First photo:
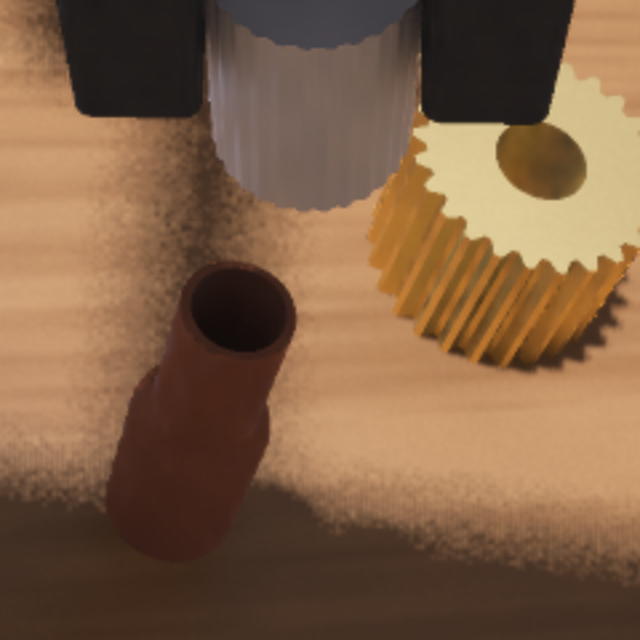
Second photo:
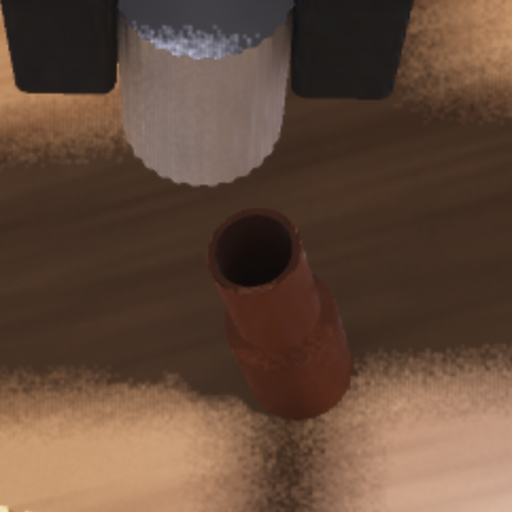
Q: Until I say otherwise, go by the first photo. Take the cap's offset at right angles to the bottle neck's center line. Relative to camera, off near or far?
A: Near

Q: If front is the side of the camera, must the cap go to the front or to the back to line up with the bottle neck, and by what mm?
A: To the back, 1.1 mm.

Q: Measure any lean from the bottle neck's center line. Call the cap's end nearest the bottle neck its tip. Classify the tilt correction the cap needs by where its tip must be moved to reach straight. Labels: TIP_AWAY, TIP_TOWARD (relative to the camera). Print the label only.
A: TIP_TOWARD

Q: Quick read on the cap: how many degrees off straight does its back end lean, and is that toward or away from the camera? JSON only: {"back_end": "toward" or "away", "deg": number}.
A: {"back_end": "toward", "deg": 7}

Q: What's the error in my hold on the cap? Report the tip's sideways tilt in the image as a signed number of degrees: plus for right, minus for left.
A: 11°
